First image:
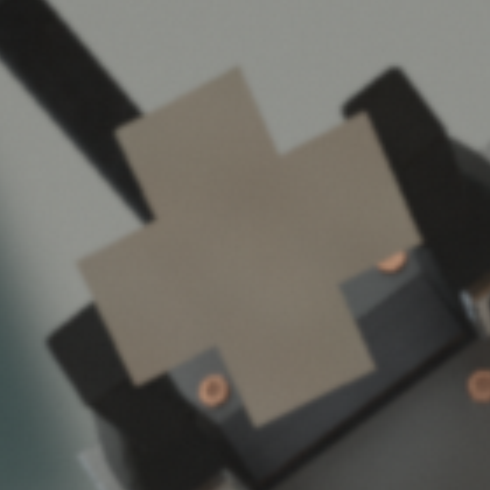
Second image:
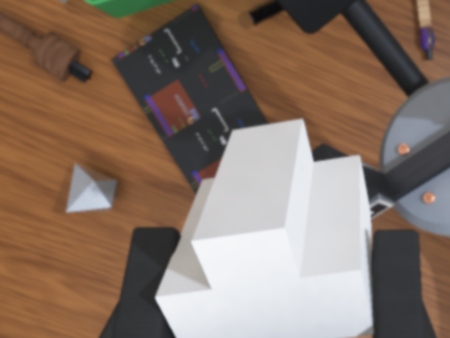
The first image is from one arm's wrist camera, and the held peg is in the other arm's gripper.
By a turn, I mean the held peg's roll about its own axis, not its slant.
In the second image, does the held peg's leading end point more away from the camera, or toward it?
away
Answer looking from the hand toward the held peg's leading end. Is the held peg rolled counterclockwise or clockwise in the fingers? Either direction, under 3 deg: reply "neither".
counterclockwise
